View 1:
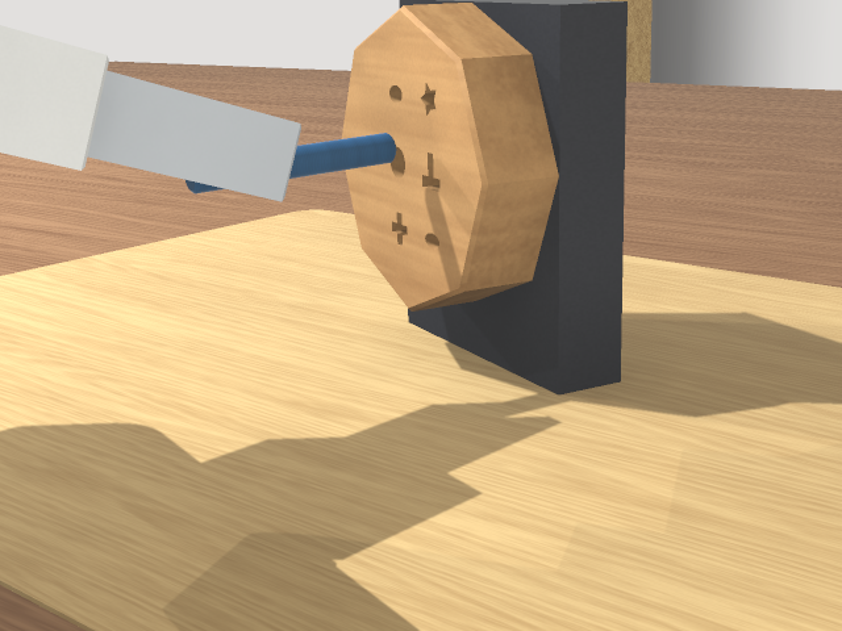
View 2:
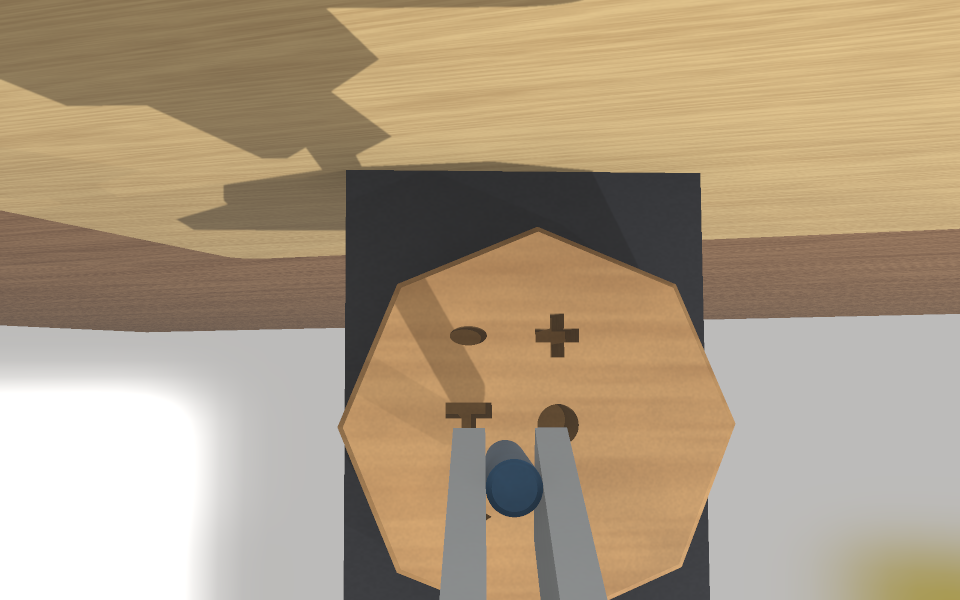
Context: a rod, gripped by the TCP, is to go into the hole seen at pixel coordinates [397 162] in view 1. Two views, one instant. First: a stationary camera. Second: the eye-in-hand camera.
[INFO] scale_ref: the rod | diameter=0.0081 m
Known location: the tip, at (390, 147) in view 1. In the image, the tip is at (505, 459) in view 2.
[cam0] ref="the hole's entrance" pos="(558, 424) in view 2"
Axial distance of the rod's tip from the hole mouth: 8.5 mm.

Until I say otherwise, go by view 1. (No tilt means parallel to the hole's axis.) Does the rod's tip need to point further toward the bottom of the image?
Yes

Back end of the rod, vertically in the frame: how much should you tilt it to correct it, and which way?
2.5°, up

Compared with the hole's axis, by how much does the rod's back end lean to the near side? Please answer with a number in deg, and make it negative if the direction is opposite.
+3.7

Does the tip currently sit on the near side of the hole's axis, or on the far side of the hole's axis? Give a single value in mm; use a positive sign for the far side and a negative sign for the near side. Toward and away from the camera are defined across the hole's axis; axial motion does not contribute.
-13

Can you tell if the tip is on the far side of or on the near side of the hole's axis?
Near side
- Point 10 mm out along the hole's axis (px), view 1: (365, 166)
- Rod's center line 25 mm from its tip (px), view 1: (307, 160)
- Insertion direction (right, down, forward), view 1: [0.88, -0.15, 0.46]
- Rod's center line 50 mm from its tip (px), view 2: (512, 483)
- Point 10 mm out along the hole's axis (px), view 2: (565, 428)
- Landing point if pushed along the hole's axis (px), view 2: (501, 455)
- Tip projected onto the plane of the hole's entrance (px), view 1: (417, 144)

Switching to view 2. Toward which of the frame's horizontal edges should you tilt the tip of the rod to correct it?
Toward the top edge
